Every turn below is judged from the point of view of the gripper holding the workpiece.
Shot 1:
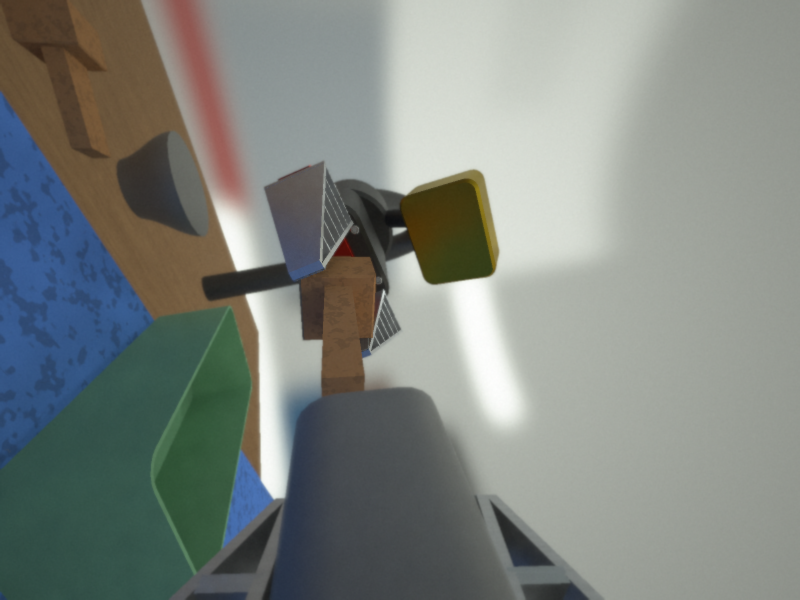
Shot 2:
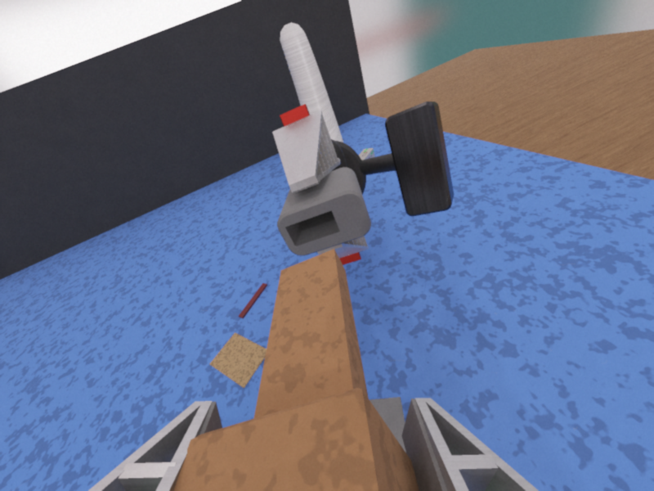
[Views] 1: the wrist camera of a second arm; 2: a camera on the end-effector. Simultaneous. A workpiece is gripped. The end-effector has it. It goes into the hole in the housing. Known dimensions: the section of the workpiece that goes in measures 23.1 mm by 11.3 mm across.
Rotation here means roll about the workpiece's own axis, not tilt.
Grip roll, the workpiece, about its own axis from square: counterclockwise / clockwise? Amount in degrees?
26 deg counterclockwise
